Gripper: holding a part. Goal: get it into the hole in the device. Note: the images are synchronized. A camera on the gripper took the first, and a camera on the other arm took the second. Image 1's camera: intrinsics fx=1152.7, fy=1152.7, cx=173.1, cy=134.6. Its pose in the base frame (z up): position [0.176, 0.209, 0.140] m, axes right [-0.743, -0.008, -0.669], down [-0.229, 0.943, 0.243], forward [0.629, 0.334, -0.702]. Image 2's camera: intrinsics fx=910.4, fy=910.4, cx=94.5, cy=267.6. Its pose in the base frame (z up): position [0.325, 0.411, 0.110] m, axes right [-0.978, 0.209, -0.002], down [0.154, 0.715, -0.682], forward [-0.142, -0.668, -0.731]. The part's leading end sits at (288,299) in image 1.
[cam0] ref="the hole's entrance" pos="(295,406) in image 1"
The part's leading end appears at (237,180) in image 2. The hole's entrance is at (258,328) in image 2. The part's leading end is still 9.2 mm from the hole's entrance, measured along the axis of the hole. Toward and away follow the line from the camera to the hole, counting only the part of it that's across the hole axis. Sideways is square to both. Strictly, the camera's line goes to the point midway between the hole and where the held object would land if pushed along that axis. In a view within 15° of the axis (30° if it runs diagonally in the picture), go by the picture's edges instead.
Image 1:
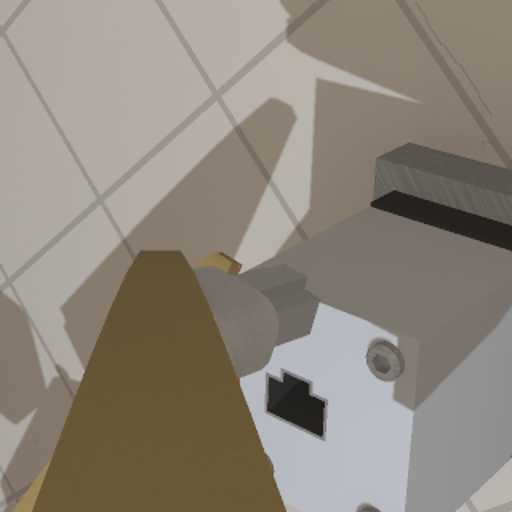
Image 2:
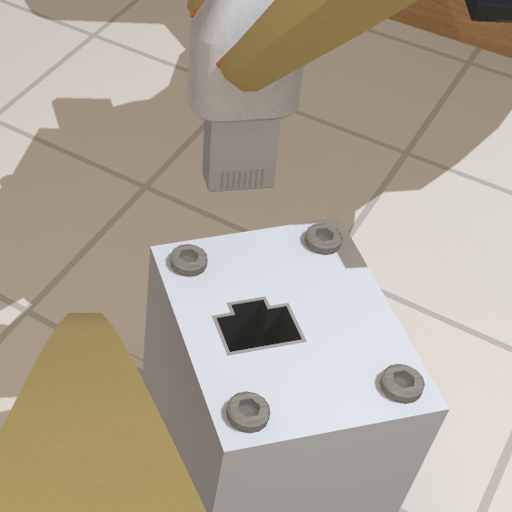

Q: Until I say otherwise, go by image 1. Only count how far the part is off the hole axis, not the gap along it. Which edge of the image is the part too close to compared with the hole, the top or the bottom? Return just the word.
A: top

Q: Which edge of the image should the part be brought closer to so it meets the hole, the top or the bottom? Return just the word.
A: bottom

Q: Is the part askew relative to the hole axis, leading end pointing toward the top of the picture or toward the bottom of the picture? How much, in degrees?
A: 7 degrees down

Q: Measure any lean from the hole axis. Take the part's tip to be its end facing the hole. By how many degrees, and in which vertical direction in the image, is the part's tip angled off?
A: 7° down

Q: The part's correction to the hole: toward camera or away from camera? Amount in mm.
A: Away from camera, 21 mm.

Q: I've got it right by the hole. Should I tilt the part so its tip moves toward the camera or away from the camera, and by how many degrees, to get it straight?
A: Tip toward the camera, 7°

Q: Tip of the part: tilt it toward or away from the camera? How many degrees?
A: Toward, 7°

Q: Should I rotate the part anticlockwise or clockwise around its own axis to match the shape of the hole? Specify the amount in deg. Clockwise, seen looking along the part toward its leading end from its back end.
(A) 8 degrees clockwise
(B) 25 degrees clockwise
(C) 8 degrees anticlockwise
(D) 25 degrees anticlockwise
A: C
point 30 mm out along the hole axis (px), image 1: (184,482)
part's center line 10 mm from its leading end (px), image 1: (251,311)
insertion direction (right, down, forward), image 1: [0.67, -0.24, 0.70]
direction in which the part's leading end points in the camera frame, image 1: [0.66, -0.07, 0.75]
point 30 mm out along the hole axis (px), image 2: (286,194)
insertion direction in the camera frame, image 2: [0.00, 0.68, 0.73]
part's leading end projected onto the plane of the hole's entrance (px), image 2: (231,217)
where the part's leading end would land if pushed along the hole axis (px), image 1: (320,281)

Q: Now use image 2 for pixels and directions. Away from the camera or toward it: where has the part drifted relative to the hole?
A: Away from it
